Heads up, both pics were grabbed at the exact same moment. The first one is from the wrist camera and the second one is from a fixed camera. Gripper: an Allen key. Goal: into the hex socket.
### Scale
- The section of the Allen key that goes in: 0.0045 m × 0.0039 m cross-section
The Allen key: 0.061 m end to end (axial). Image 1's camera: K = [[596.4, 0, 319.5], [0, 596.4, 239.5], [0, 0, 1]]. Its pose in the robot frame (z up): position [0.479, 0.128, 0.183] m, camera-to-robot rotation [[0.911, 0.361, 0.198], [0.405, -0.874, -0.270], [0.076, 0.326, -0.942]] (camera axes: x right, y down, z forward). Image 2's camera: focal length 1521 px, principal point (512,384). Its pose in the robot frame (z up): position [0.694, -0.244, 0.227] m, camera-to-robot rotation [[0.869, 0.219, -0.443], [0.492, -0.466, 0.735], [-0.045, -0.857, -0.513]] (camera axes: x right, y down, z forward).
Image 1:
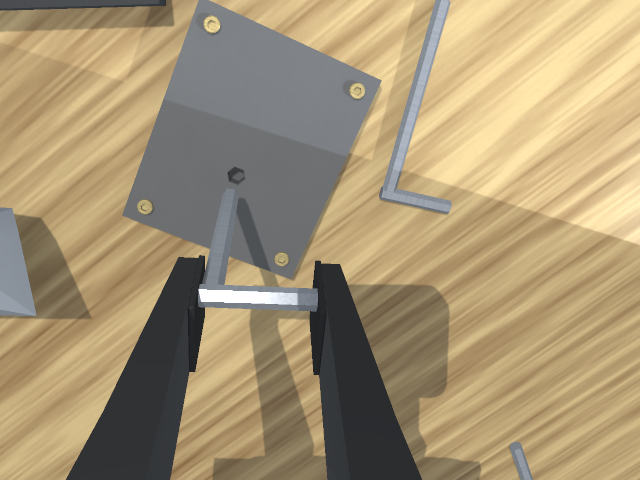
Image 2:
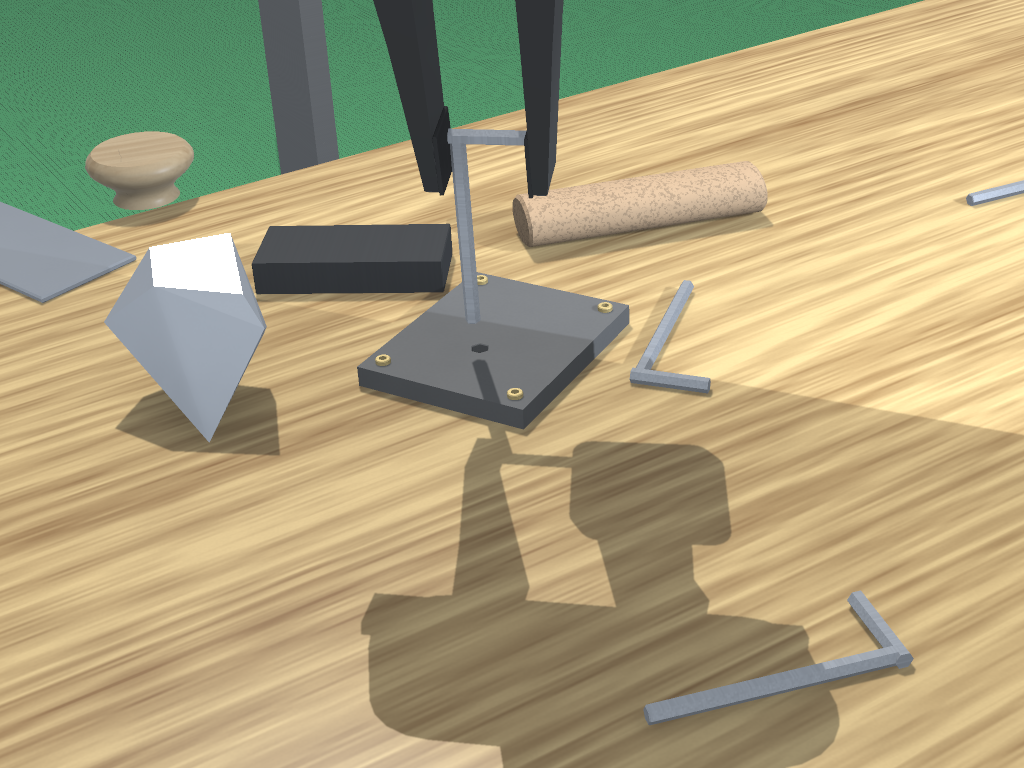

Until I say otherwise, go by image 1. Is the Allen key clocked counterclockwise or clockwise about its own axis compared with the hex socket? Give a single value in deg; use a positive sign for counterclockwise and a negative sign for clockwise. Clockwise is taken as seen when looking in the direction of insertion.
20
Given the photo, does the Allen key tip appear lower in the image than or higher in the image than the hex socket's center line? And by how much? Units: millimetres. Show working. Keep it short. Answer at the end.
Tip at (230,195), hex socket at (236,176)
Gap along the axis ≈ 10.8 mm
Pushed straight in, it lands at (233,185)
Its miss has a component of 9.6 px down in the image
Scale that way ≈ 3.27 px/mm
Offset = 9.6 / 3.27 = 2.9 mm
Final answer: lower, 2.9 mm
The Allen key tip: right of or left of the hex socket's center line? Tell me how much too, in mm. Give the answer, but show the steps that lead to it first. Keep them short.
Tip at (230,195), hex socket at (236,176)
Gap along the axis ≈ 10.8 mm
Pushed straight in, it lands at (233,185)
Its miss has a component of 3.5 px left
Scale that way ≈ 3.36 px/mm
Offset = 3.5 / 3.36 = 1.0 mm
Final answer: left, 1.0 mm
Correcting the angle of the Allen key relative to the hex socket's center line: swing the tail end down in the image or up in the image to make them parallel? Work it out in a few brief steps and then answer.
Tip at (230,195)
50 mm back along its center line: (215,275)
If it were straight, that would be at (215,257)
The difference has a component of 18.1 px down in the image
At about 4.54 px/mm, that's 18.1 / 4.54 = 4.0 mm
Its tail end leans asin(4.0 / 50) = 5° that way, so its tip points up in the image
Final answer: up
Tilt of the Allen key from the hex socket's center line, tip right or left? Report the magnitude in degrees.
0 degrees
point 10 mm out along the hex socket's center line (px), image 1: (234,184)
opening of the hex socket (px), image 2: (479,348)
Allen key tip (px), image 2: (473,320)
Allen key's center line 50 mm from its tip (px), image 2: (459,165)
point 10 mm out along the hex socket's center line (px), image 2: (478,318)
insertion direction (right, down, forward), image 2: [0.05, 0.86, 0.51]
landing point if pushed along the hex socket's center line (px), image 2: (475,353)
